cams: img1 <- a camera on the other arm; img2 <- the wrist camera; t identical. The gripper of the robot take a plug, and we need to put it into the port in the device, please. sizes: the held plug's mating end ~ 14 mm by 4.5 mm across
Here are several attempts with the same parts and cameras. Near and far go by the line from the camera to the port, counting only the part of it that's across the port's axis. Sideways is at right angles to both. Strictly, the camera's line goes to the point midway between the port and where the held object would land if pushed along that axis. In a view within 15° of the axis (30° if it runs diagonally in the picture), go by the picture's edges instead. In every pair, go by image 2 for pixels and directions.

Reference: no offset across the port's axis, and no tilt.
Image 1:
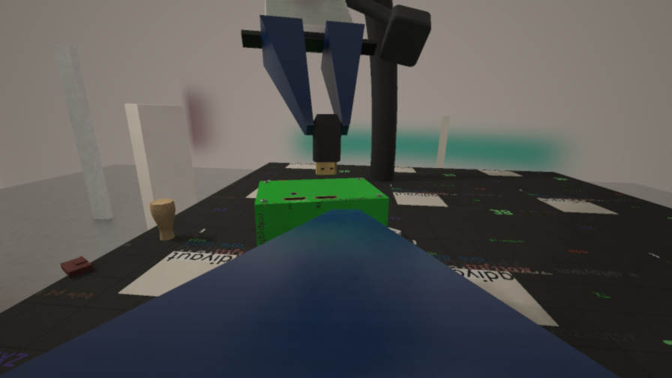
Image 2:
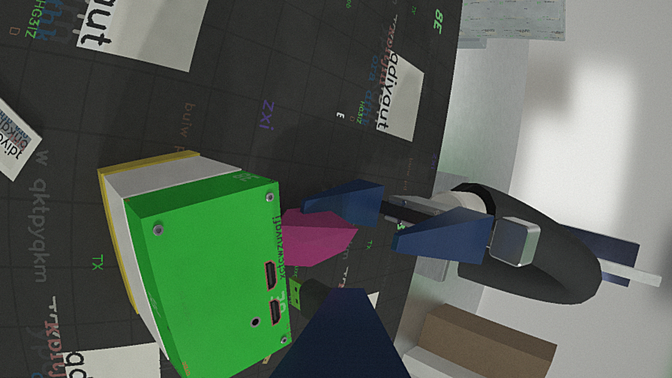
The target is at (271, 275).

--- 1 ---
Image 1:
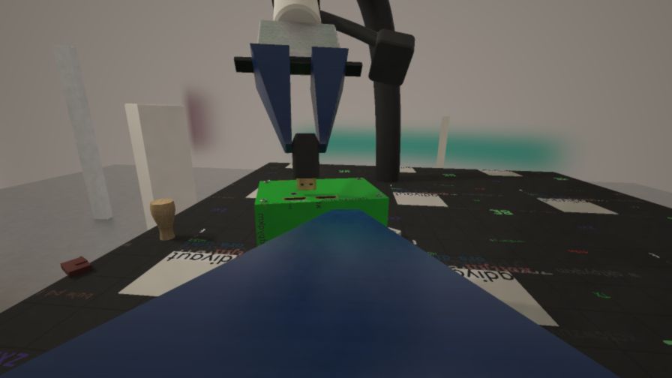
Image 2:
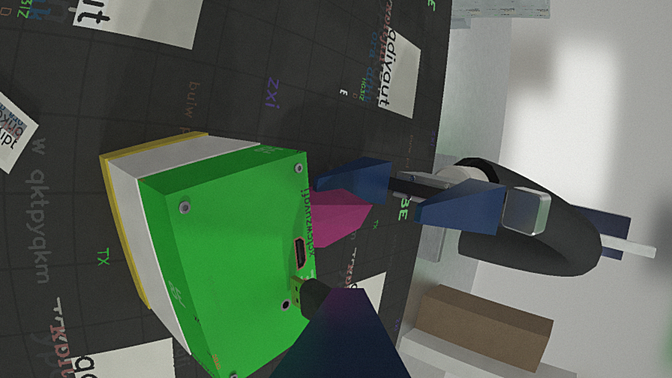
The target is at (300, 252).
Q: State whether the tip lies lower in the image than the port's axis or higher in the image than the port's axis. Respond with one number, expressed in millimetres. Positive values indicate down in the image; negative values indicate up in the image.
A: 15.2
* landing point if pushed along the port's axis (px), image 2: (289, 285)
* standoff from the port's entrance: 3.6 mm

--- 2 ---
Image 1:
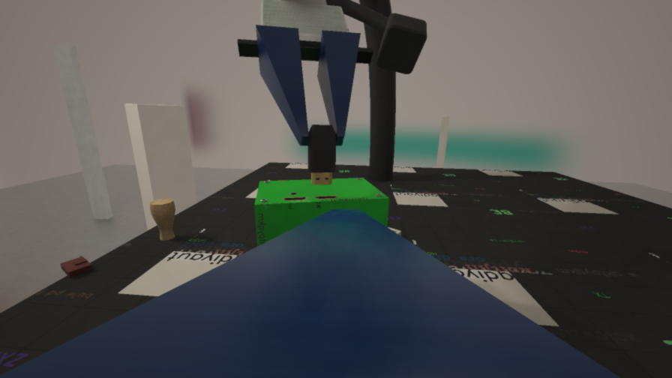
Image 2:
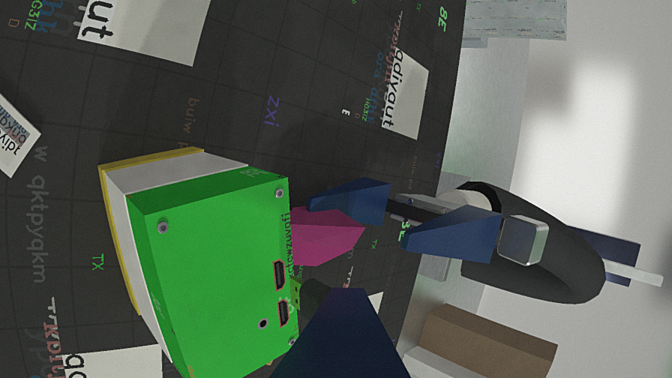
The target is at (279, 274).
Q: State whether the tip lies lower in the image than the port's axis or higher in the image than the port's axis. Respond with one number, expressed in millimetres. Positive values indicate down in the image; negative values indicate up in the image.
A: 2.2
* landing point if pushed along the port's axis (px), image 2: (280, 280)
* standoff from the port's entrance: 9.7 mm

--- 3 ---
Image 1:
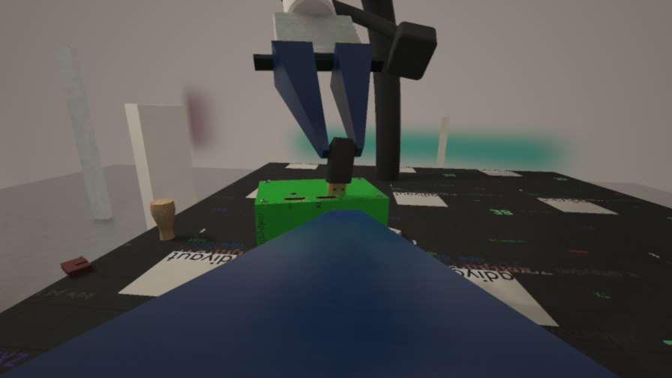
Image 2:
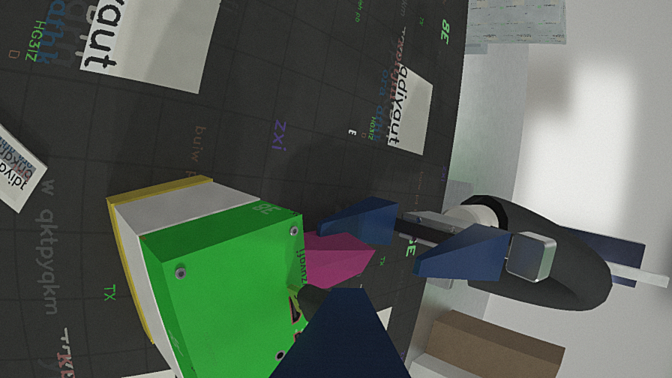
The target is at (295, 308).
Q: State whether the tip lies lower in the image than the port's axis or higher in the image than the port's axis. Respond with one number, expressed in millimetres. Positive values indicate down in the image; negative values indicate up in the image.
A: -4.5
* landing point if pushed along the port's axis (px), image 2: (292, 295)
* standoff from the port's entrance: 1.5 mm
